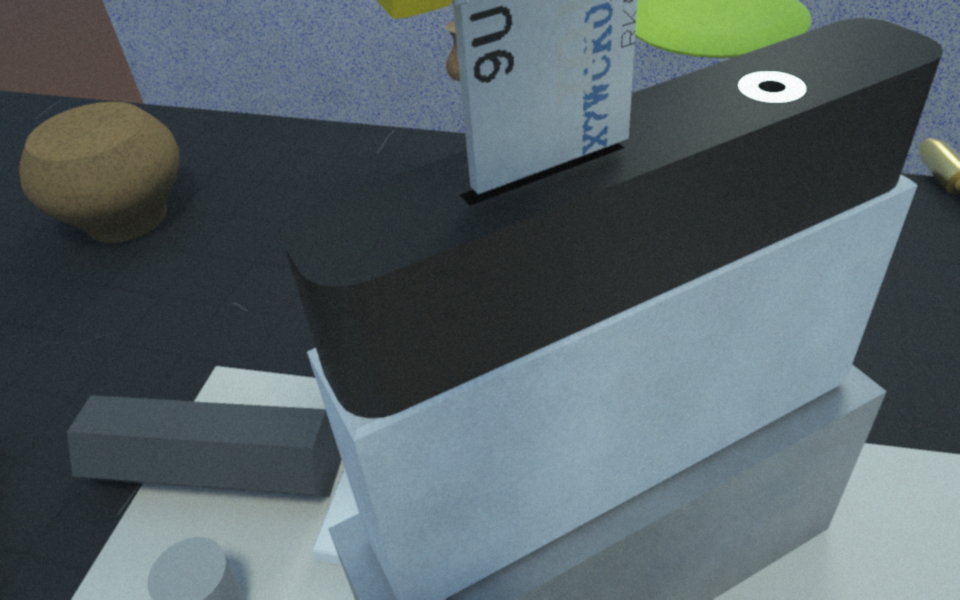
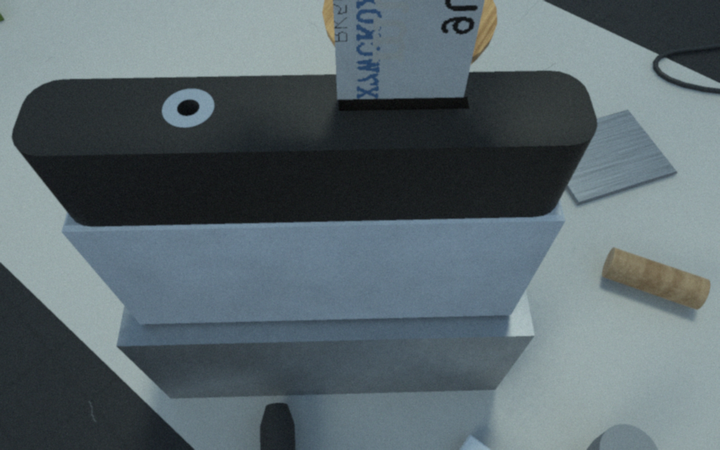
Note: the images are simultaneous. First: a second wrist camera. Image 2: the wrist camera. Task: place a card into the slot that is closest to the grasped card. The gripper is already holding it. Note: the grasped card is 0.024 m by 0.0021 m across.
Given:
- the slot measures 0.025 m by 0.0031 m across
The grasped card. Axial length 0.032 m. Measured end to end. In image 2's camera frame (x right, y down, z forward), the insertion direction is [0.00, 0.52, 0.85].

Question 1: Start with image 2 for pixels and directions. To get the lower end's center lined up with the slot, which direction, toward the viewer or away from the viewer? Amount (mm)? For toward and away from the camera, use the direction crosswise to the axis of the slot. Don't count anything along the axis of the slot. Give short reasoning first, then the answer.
Image 2: lower end at (400, 94), slot at (403, 103)
Image 1: lower end at (551, 163), slot at (544, 170)
Let g be the gap along the axis, d the offset away from image 2's camera, and s the offset to the right in image 2
s ≈ -0.8 mm
In image 2 it looks 1.6 mm out along the axis: 0.69 g + 0.73 d = 1.6
In image 1 it looks 1.0 mm out along the axis: 0.84 g - 0.5 d - 0.22 s = 1.0
Solving: g = 1.5 mm, d = 0.8 mm
=> 0.8 mm toward
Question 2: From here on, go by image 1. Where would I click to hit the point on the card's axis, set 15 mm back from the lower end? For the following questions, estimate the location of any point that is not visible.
(550, 59)
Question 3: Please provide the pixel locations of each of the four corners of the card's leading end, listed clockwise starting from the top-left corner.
(470, 187), (619, 133), (628, 139), (478, 195)
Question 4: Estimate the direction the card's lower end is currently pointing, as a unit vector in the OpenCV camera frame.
[0.07, 0.74, 0.67]
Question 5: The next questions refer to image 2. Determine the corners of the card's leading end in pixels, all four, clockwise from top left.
(337, 92), (462, 89), (463, 97), (337, 100)
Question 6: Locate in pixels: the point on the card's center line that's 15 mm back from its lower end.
(405, 31)
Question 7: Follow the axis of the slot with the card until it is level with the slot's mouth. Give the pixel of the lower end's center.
(399, 100)
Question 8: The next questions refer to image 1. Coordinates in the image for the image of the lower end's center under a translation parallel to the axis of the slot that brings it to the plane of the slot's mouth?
(551, 172)
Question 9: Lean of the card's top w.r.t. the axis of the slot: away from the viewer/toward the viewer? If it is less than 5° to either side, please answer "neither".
neither
